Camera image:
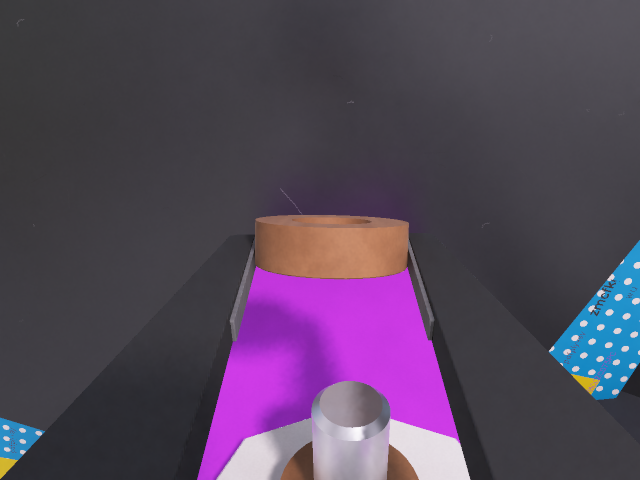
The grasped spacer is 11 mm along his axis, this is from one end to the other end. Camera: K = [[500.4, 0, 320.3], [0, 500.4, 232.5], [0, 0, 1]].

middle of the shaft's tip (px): (351, 402)
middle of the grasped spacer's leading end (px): (330, 264)
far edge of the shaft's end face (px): (350, 380)
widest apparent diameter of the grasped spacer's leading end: 152 px
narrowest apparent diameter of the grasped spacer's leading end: 26 px
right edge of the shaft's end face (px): (382, 403)
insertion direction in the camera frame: [0.02, 0.90, 0.44]
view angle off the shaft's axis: 45 degrees
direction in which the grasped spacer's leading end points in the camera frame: [-0.02, 0.99, 0.11]
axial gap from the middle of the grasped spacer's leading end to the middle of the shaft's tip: 27.2 mm
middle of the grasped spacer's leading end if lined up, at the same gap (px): (352, 310)
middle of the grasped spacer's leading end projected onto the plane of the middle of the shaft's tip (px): (331, 348)
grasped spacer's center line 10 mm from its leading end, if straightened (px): (330, 229)
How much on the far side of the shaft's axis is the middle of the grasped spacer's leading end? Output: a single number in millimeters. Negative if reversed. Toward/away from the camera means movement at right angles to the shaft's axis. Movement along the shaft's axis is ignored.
20.4
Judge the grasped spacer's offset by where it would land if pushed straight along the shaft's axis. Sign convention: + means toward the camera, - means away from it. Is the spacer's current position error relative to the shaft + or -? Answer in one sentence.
The error is -.
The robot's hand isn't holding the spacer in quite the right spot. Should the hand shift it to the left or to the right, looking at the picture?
It should shift it to the right.
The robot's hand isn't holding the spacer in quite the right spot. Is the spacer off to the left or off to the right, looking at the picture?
It's off to the left.
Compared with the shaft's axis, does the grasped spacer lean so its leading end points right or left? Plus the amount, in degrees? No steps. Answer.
left, 1 degree
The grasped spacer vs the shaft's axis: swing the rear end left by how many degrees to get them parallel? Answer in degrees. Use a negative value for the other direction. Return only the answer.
1
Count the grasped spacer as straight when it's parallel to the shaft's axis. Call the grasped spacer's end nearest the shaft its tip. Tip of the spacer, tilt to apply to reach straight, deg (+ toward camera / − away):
-20°
